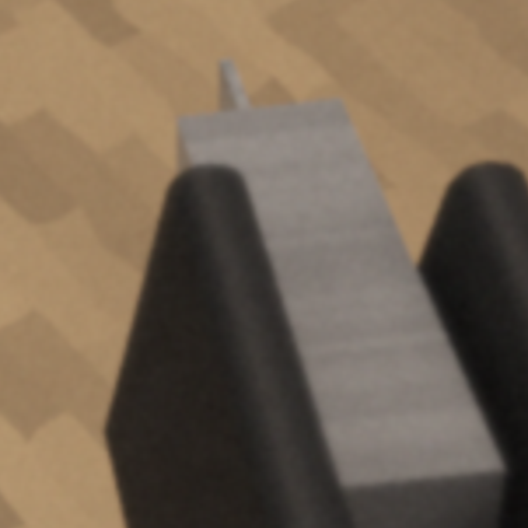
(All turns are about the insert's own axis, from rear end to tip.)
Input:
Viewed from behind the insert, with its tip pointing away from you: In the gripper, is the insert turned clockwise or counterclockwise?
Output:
counterclockwise

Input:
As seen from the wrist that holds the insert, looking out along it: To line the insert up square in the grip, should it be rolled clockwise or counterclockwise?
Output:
clockwise

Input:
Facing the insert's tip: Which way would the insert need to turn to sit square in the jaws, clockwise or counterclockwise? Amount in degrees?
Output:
9° counterclockwise

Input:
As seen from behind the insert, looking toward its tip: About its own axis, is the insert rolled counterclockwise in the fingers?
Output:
yes

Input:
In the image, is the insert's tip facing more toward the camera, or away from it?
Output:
away
